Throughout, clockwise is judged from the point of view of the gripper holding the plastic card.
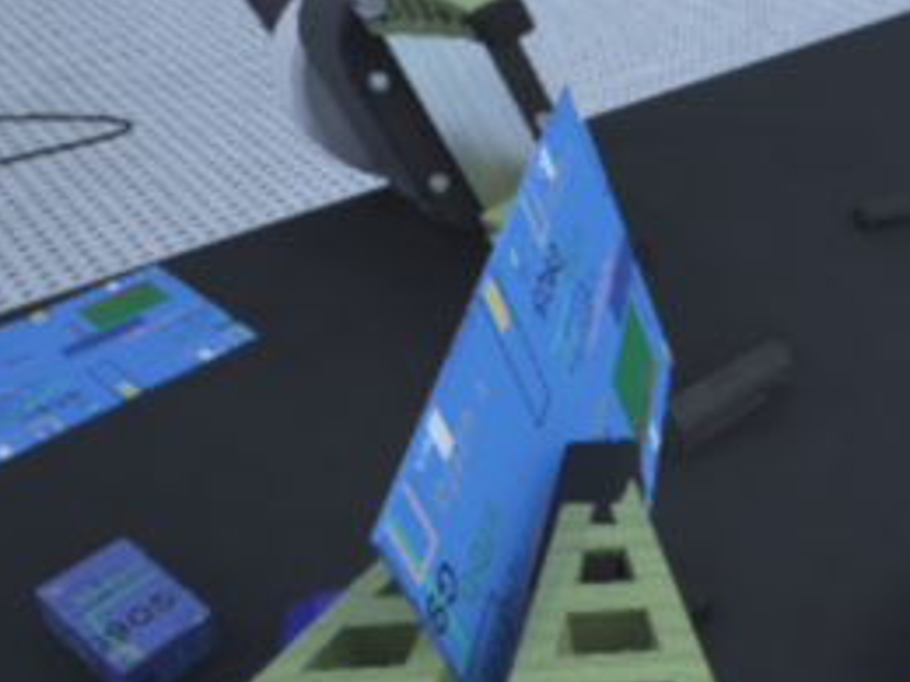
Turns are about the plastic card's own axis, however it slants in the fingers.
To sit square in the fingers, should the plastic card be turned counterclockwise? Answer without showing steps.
No
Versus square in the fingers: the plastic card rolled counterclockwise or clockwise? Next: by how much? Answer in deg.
Counterclockwise, 11°
